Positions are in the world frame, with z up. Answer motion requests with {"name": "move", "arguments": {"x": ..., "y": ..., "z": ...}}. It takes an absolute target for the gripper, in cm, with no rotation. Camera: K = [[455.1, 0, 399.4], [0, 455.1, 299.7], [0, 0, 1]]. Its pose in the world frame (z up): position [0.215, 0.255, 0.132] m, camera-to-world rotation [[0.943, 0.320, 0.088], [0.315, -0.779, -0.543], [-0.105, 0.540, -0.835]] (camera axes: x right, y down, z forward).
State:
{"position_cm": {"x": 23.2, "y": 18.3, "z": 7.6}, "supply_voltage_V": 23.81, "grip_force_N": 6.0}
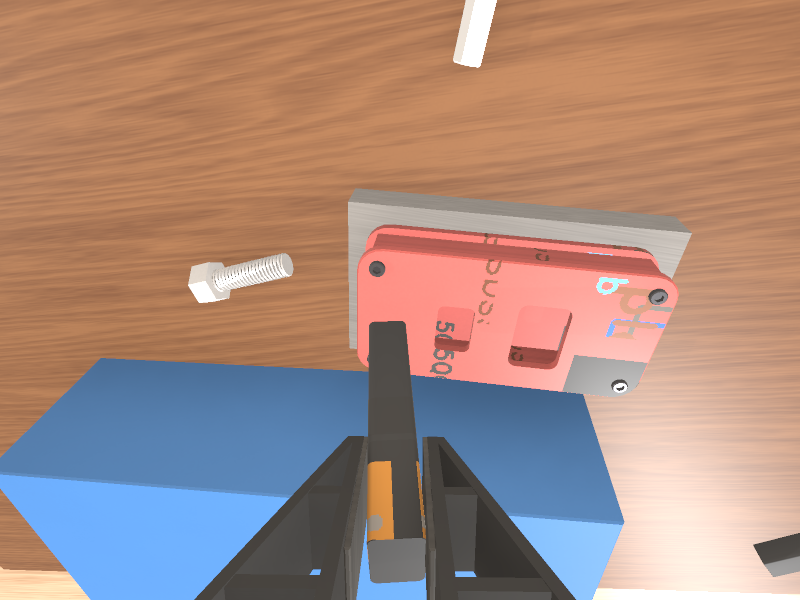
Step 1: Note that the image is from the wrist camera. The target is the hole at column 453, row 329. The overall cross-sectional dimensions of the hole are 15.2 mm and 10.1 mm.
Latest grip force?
6.0 N
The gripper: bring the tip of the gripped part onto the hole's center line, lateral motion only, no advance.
{"name": "move", "arguments": {"x": 24.9, "y": 18.4, "z": 7.6}}
